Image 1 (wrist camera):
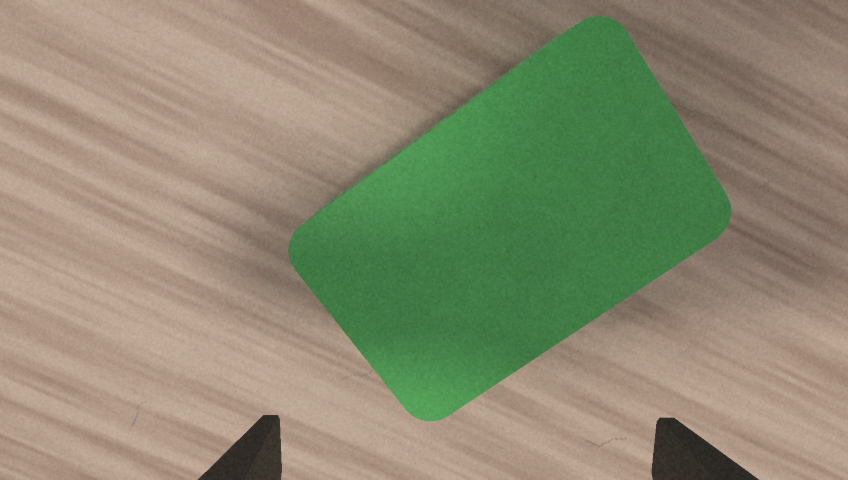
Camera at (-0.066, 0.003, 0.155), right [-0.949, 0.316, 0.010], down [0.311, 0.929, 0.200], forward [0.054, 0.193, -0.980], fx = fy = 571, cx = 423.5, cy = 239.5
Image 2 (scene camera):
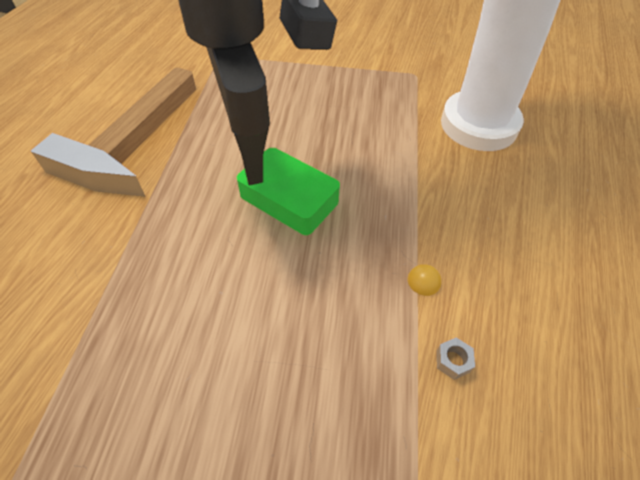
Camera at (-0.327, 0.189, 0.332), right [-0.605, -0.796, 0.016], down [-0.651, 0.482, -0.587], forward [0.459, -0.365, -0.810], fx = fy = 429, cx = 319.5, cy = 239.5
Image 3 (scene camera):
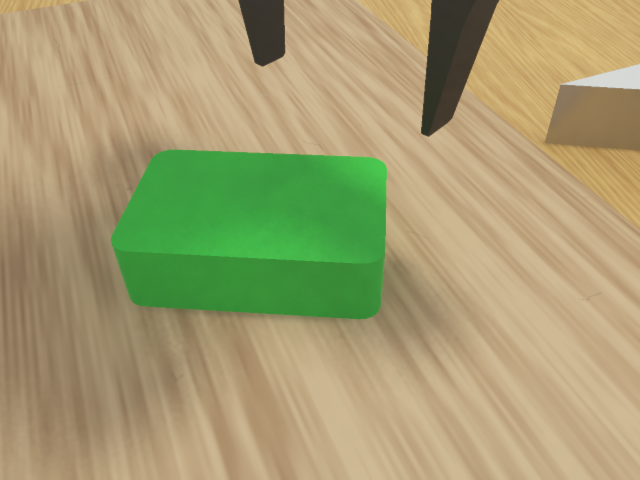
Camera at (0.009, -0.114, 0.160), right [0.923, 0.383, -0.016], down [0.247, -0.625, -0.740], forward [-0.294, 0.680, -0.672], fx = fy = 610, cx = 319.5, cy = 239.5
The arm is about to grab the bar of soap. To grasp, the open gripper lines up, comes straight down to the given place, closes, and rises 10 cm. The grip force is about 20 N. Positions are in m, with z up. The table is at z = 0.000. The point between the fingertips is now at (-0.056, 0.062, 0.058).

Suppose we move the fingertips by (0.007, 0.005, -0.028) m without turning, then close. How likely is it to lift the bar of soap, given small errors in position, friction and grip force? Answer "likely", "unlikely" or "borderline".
unlikely
